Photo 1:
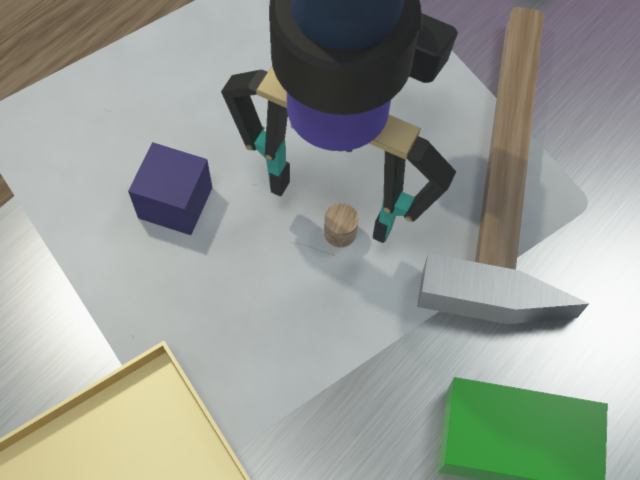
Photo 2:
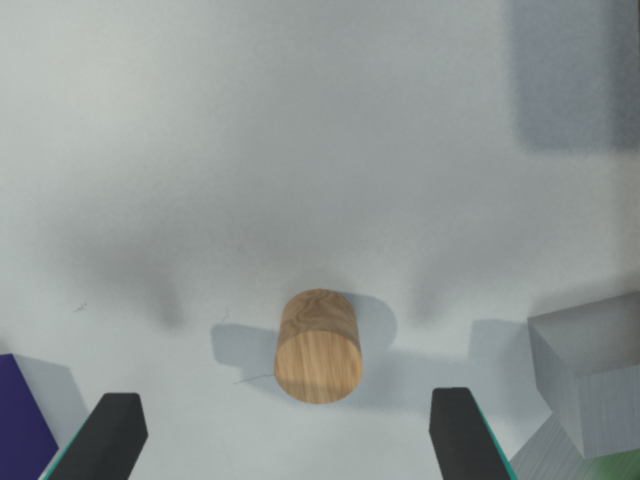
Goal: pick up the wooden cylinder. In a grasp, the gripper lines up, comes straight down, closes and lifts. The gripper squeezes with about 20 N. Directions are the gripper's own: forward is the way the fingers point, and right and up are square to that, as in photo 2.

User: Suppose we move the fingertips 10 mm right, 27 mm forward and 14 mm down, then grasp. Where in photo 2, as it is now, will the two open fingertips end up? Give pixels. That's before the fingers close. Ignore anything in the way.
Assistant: [214, 385] and [437, 382]

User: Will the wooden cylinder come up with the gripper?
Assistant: No.
